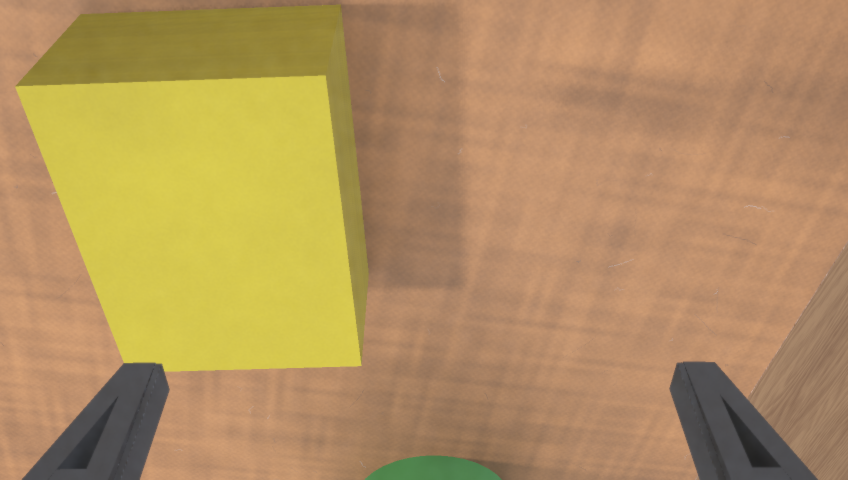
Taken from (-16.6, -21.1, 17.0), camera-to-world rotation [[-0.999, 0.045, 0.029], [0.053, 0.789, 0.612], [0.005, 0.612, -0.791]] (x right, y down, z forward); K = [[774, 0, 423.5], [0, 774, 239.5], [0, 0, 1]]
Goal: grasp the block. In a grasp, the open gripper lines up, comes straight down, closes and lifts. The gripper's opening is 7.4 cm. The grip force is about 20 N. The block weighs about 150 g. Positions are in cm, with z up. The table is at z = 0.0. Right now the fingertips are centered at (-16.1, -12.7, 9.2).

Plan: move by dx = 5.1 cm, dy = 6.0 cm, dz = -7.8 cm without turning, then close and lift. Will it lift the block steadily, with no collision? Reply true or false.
false

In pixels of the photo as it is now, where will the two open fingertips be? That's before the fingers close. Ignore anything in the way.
(114, 318) and (382, 318)

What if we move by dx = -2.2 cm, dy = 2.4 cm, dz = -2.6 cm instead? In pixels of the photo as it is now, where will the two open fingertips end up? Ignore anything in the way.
(345, 354) and (734, 354)
